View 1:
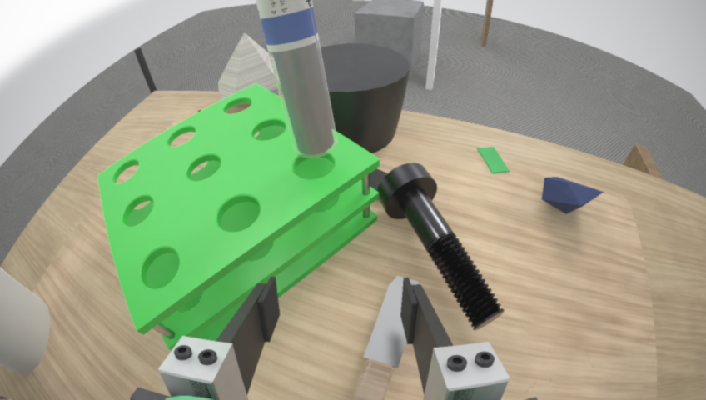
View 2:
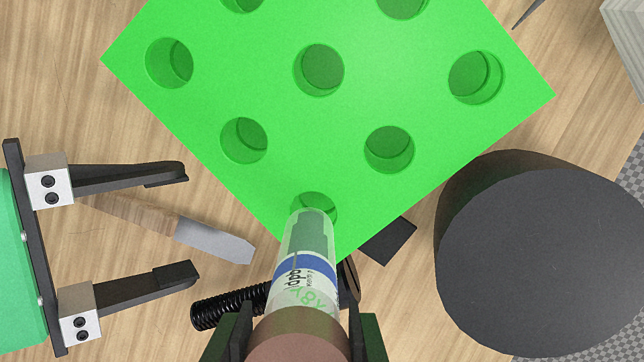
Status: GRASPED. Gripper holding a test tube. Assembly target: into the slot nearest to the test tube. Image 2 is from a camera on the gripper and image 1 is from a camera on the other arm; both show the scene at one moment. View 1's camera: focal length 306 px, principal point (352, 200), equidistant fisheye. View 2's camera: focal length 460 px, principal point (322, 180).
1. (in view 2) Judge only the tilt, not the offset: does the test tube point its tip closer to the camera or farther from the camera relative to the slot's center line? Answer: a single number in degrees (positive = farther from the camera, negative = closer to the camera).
7

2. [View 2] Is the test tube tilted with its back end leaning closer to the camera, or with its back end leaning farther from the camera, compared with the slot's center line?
Closer

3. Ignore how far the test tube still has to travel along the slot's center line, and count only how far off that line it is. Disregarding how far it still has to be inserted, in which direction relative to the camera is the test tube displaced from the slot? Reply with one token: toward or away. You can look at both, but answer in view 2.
away

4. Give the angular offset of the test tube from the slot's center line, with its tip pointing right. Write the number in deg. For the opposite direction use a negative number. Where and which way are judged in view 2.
-4

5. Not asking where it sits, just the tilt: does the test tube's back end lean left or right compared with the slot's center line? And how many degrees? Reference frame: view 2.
4 degrees right
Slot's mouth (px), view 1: (313, 163)
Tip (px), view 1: (316, 146)
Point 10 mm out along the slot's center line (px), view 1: (311, 149)
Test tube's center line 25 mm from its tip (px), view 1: (306, 103)
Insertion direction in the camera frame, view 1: [0.04, 0.66, 0.75]
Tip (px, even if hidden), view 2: (309, 229)
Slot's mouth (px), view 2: (312, 214)
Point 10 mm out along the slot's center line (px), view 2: (309, 222)
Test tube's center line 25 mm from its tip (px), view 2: (307, 249)
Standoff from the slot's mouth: 12 mm
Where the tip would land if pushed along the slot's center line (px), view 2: (312, 219)
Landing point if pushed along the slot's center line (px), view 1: (318, 163)
